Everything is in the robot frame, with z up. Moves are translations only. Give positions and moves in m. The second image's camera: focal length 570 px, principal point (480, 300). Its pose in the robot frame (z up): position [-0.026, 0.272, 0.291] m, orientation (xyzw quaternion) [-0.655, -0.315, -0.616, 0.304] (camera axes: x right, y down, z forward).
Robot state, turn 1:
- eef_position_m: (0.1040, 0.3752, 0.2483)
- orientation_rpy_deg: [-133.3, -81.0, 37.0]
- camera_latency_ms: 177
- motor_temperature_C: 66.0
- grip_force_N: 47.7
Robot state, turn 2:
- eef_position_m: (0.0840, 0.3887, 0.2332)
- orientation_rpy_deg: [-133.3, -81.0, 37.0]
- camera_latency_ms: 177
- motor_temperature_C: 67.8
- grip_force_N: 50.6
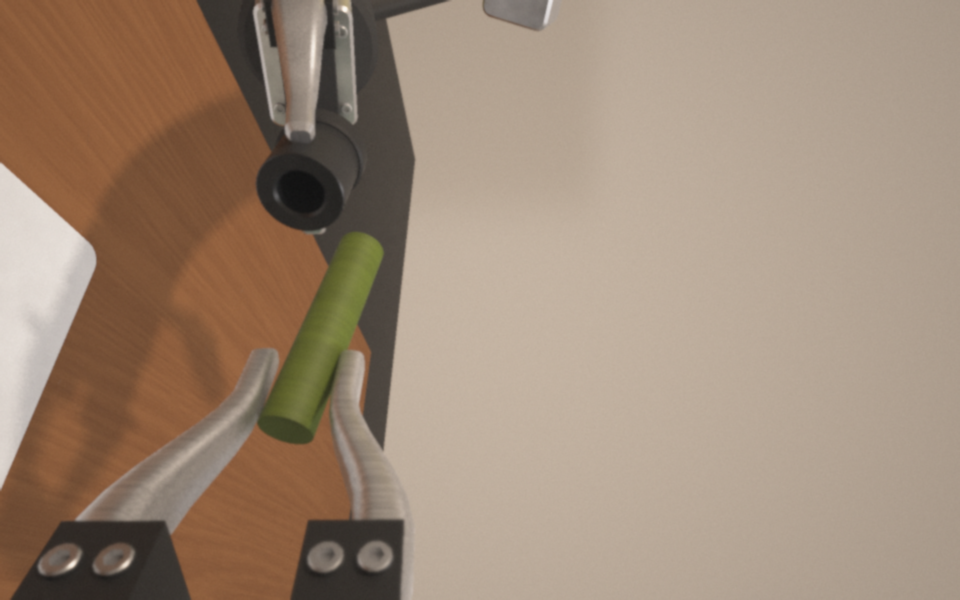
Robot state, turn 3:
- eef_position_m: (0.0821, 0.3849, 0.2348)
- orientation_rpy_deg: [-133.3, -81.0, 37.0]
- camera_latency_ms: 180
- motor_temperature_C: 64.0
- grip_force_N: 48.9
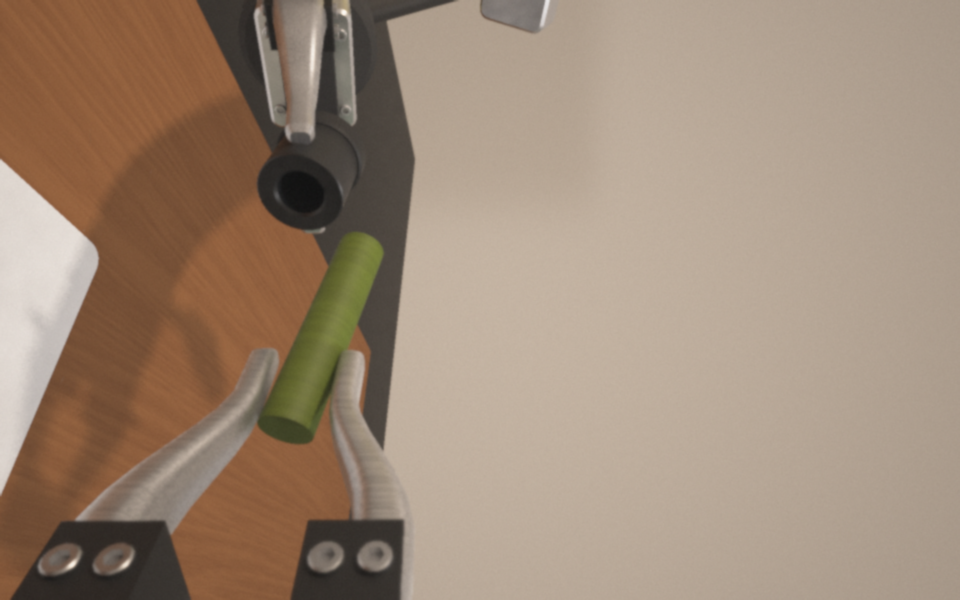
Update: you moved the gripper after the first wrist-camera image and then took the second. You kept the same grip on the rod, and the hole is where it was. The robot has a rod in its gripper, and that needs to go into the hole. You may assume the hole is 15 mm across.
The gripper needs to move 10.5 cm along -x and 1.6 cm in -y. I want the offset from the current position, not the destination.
(-0.1050, -0.0160, 0.0000)
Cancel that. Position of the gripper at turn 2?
(0.0840, 0.3887, 0.2332)
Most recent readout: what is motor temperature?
64.0 C
